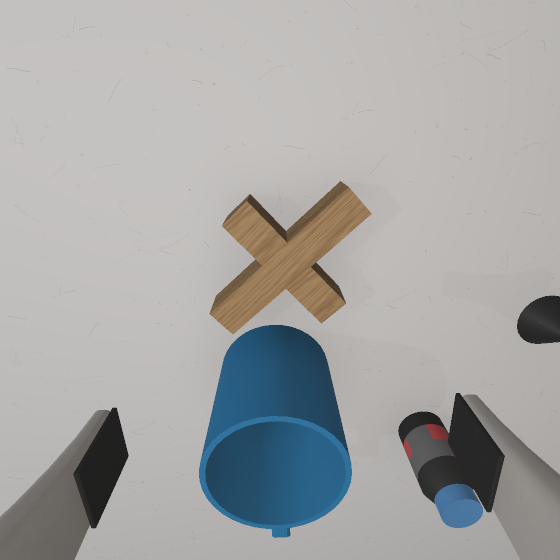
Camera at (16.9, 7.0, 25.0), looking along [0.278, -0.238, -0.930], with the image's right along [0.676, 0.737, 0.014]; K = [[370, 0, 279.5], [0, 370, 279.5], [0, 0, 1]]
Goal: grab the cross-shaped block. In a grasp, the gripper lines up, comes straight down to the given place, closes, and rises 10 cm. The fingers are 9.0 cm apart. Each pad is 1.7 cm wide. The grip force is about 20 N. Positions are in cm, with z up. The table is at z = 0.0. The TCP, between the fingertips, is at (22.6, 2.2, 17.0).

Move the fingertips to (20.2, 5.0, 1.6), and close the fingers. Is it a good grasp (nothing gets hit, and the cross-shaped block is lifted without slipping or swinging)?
No
